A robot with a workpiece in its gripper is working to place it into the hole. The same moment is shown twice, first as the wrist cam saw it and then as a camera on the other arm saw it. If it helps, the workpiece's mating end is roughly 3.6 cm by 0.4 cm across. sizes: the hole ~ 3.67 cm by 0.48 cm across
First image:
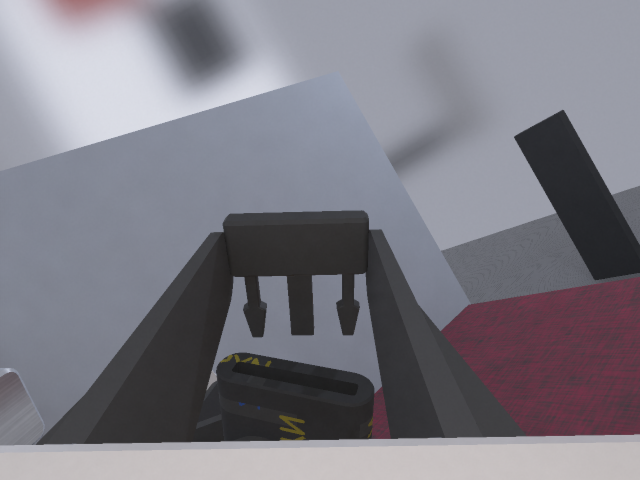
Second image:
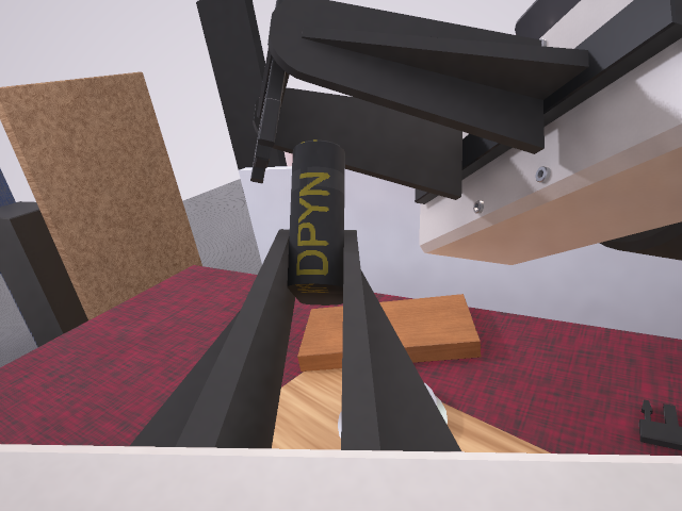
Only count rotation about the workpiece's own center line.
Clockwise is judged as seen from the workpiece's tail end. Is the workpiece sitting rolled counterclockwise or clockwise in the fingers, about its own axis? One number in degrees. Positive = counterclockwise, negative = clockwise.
-1
